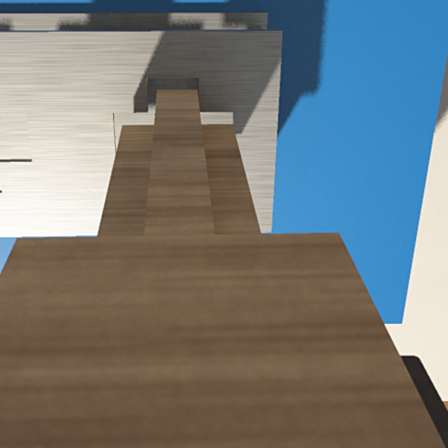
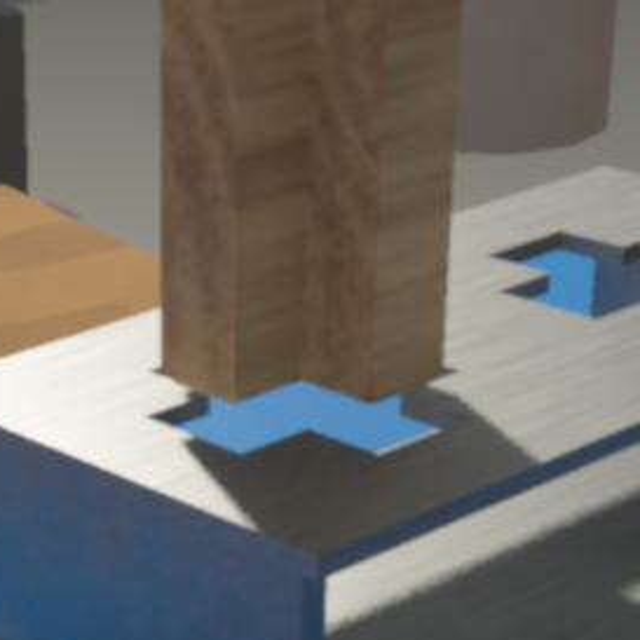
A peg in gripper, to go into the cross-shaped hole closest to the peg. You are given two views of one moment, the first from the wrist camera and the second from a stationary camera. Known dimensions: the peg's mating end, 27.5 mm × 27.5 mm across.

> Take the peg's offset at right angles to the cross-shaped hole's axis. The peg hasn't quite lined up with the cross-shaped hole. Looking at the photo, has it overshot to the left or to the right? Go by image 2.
It has overshot to the left.

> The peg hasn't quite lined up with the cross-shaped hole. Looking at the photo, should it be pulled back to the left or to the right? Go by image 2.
It should be pulled back to the right.

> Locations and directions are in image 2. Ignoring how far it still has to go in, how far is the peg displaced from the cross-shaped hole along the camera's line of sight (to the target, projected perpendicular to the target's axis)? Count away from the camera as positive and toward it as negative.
-0.7 mm

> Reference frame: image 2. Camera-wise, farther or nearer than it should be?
Nearer
